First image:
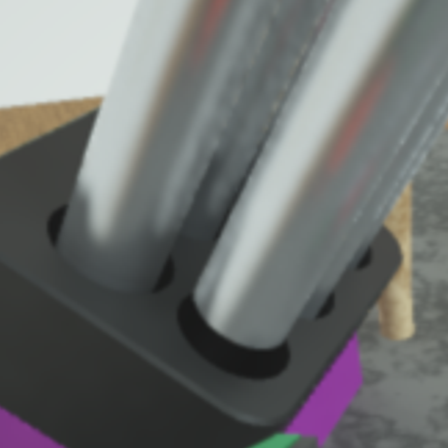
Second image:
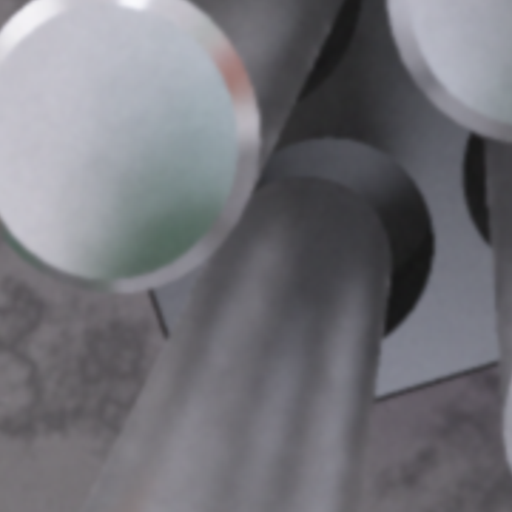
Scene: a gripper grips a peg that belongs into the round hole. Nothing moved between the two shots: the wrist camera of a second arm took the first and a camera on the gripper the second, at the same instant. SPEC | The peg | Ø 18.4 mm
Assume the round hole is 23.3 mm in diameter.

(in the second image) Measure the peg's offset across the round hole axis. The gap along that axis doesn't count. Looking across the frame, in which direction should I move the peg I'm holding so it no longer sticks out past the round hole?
To the right.
